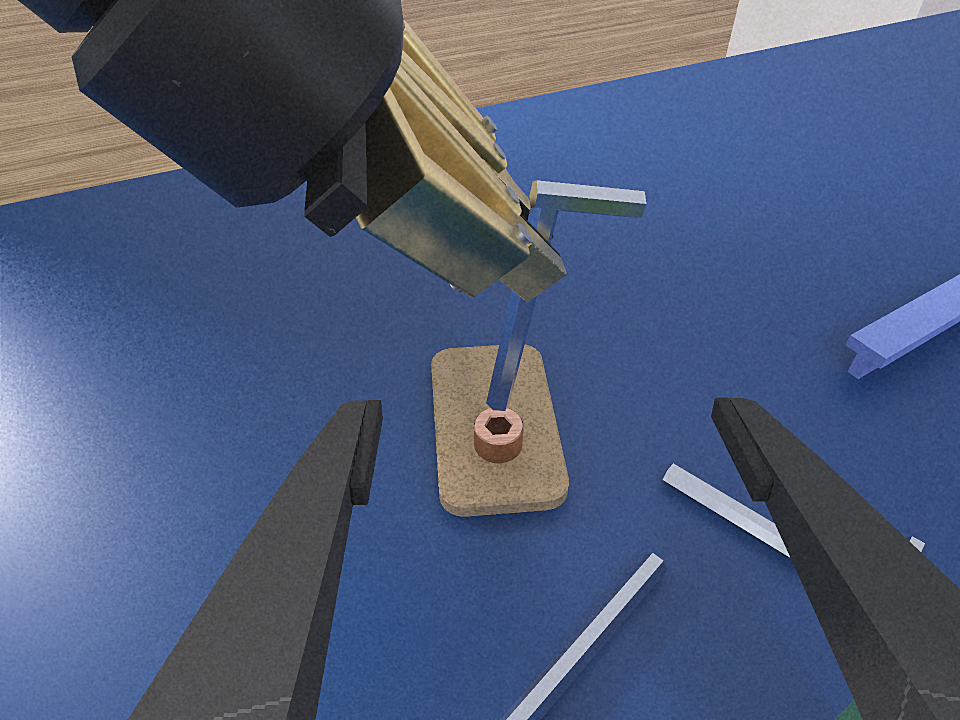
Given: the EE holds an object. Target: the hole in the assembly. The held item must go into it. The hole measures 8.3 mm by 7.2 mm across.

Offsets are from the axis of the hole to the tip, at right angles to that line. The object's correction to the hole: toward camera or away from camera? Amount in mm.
Away from camera, 3.3 mm.

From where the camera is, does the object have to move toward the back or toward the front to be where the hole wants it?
back

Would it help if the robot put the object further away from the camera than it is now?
Yes

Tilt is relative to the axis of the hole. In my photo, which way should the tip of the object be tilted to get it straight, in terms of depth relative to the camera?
Away from the camera

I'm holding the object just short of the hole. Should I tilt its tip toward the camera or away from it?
Away from the camera.

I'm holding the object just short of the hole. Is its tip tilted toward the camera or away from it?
Toward the camera.

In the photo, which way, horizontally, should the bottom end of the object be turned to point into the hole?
Right
